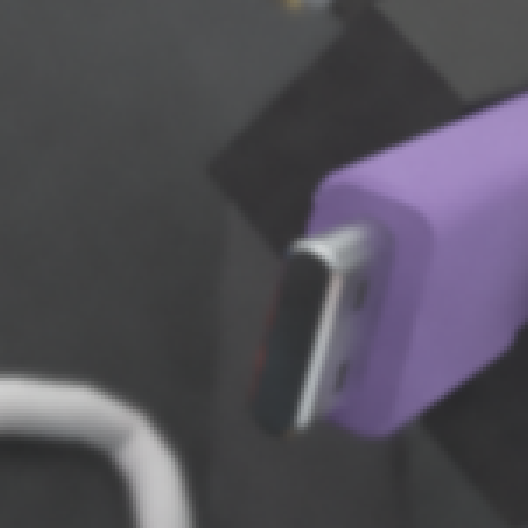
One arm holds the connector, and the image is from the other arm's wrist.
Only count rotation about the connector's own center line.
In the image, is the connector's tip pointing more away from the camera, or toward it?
Toward

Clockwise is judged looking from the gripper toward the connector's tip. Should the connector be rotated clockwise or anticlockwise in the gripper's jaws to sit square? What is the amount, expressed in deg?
Anticlockwise, 31°

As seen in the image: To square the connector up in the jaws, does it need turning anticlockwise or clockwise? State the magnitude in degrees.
Clockwise, 31°

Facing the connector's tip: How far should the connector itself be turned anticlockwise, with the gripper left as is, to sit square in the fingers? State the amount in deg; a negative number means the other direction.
-31

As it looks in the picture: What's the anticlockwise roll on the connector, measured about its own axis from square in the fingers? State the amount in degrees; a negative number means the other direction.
31
